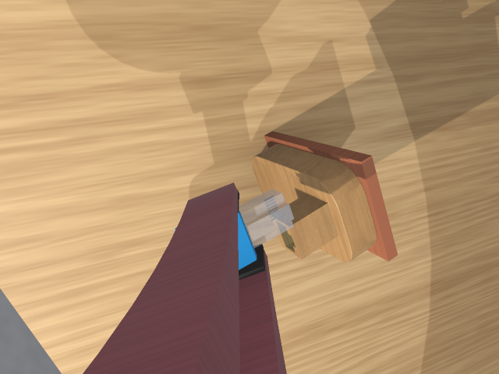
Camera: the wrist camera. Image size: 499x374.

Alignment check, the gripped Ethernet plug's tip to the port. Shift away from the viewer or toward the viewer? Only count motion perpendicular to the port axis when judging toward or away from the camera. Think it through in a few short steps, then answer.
Tip at [283, 207], port at [285, 236]
Gap along the axis ≈ 5.4 mm
Pushed straight in, it lands at [297, 198]
Its miss has a component of 29.8 px toward the viewer
Scale that way ≈ 1.0 px/mm
Offset = 29.8 / 1.0 = 29.8 mm
Answer: away

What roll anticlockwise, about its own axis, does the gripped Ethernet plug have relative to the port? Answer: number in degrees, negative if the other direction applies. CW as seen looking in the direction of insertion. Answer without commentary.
4

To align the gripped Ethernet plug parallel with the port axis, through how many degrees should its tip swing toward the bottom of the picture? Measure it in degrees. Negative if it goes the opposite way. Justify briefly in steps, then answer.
Tip at [283, 207]
10 mm back along its center line: [255, 222]
If it were straight, that would be at [256, 223]
The difference has a component of 1.7 px toward the top of the picture
At about 3.36 px/mm, that's 1.7 / 3.36 = 0.5 mm
Its tail end leans asin(0.5 / 10) = 3° that way, so its tip points toward the bottom of the picture
Answer: -3
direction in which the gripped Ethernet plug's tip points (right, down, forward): [0.85, -0.43, 0.30]
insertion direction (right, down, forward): [0.83, -0.47, 0.30]
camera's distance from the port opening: 16.7 cm
